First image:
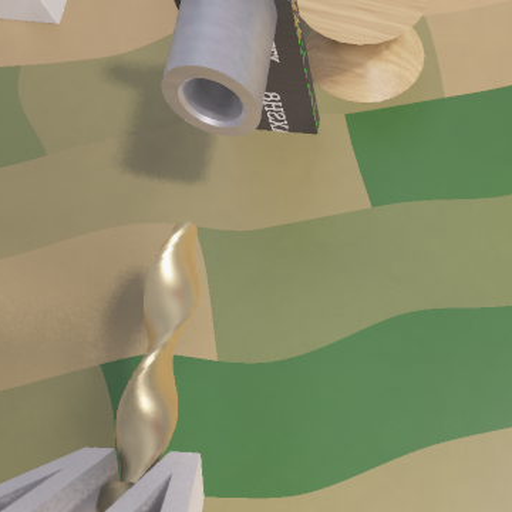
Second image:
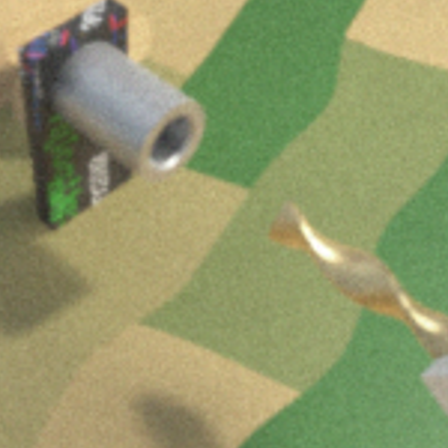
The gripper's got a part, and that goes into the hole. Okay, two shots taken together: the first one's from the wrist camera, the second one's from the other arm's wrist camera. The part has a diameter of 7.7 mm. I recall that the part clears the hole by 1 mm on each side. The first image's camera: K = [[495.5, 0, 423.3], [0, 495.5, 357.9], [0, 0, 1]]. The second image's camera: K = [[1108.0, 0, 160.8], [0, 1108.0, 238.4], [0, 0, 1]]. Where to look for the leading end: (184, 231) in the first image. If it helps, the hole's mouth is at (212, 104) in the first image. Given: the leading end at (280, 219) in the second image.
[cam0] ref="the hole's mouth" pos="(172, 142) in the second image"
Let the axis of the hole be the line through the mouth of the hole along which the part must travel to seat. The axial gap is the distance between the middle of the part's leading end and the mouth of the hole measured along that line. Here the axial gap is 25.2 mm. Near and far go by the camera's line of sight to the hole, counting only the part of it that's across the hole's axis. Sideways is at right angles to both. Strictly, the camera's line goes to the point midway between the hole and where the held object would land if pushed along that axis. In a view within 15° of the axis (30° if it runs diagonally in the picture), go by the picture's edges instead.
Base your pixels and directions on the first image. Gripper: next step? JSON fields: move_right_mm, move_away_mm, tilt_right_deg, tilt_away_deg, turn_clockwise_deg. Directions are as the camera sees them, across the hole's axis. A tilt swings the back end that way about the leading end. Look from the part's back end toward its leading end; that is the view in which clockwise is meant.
{"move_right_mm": 0.3, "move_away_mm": 0.1, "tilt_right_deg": 0, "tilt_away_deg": 0, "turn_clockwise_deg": 0}
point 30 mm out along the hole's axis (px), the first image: (181, 259)
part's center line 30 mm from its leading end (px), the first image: (147, 418)
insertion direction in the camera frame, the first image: [0.05, -0.96, 0.28]
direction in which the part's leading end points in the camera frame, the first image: [0.05, -0.96, 0.28]
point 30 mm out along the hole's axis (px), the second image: (303, 235)
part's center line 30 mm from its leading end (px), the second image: (429, 325)
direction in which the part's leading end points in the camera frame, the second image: [-0.70, -0.54, 0.47]
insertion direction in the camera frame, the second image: [-0.70, -0.54, 0.47]
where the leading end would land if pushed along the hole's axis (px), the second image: (171, 142)
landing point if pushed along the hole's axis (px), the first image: (211, 103)

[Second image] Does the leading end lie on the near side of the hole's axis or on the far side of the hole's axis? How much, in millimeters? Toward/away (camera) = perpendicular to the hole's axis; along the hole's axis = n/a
0 mm
